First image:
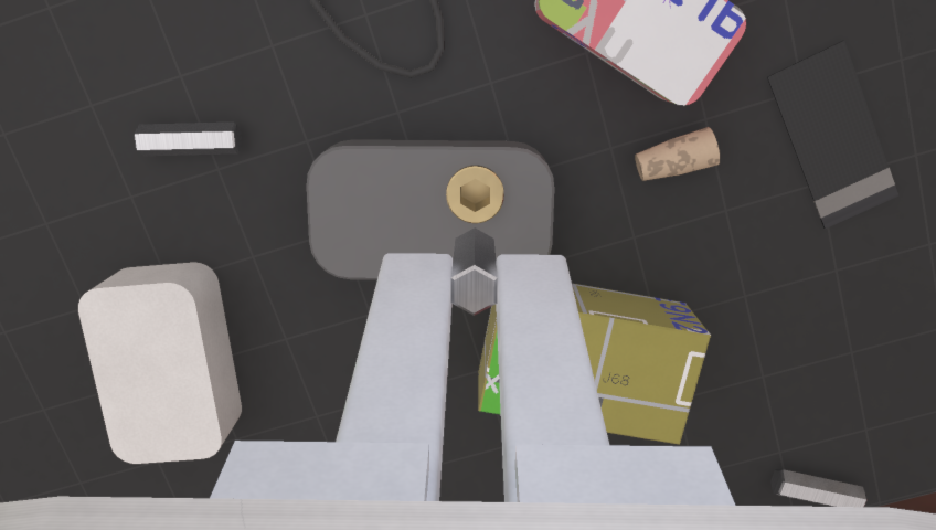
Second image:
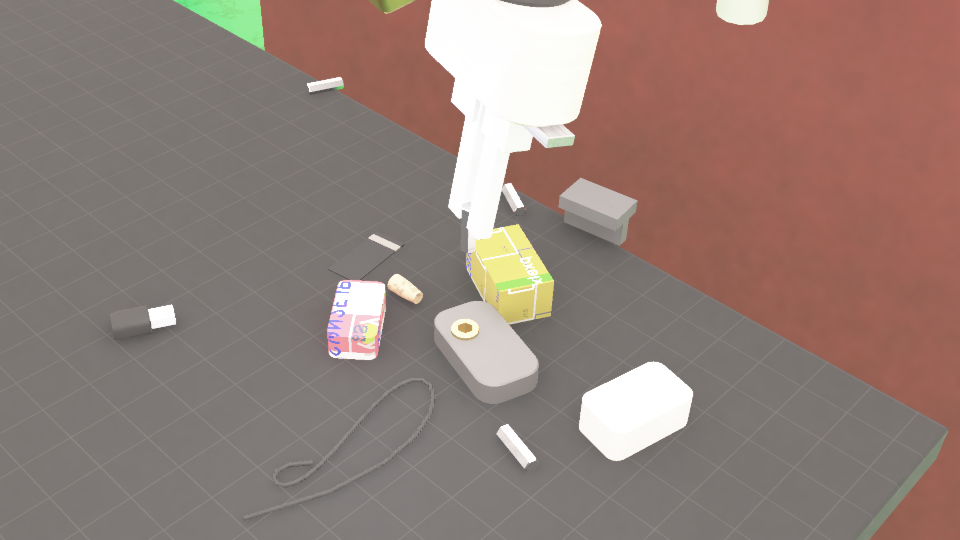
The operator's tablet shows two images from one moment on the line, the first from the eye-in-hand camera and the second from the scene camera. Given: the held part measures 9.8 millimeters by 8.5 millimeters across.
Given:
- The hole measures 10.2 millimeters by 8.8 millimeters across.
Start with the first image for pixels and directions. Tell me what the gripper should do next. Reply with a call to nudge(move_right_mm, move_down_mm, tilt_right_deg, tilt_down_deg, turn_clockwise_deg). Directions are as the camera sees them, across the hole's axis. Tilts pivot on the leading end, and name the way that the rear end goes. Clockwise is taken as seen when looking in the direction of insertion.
nudge(0.0, 0.0, 0, 0, 0)
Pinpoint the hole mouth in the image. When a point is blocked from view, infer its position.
[475, 195]
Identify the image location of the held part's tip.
[474, 248]
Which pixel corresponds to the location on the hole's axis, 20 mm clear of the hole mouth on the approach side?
[475, 209]
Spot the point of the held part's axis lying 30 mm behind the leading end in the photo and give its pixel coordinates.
[474, 290]
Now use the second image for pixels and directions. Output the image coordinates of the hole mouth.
[465, 327]
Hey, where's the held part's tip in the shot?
[467, 249]
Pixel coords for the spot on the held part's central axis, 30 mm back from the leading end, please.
[469, 206]
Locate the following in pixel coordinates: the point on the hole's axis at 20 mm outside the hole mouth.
[466, 303]
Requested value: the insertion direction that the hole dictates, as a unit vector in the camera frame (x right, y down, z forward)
[-0.03, 0.78, 0.62]
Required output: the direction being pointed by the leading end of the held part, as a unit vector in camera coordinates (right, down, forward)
[-0.03, 0.78, 0.62]
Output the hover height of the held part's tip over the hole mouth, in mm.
61.0 mm
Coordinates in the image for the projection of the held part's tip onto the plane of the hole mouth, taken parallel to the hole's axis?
[465, 327]
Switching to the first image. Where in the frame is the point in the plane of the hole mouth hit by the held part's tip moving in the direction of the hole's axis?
[475, 195]
